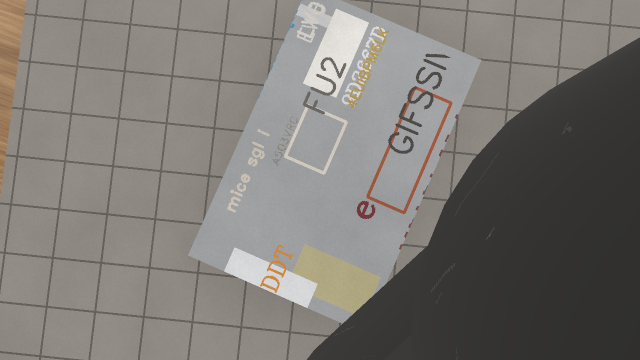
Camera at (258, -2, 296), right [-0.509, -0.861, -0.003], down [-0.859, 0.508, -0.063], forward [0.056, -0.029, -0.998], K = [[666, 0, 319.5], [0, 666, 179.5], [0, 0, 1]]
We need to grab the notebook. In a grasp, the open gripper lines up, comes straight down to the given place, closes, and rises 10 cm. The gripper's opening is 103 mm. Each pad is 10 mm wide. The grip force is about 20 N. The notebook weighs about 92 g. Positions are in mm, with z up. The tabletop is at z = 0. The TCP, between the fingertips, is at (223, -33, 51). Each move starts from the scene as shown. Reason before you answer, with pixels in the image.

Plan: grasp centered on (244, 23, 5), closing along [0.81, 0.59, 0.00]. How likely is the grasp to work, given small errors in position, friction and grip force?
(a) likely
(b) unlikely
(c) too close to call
Open fingertips: (180, 232) and (397, 326)
Their height above the table: 5 mm
Way in: clear.
The fingers overlap it by 6 mm from their tips.
Width at the pads: 81 mm
Once gripped, the pads press on it head-on.
Weight: about 92 g
Center of mass: (335, 158), 56 mm horizontally from the middle of where it's gripped
The pads can hold that.
Answer: a

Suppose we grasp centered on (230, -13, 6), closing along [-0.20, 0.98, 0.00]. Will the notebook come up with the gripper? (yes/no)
Open fingertips: (287, 345) and (461, 185)
Their height above the table: 6 mm
Way in: clear.
The fingers overlap it by 5 mm from their tips.
They meet a corner or a slope.
That's too steep for friction to hold.
Answer: no
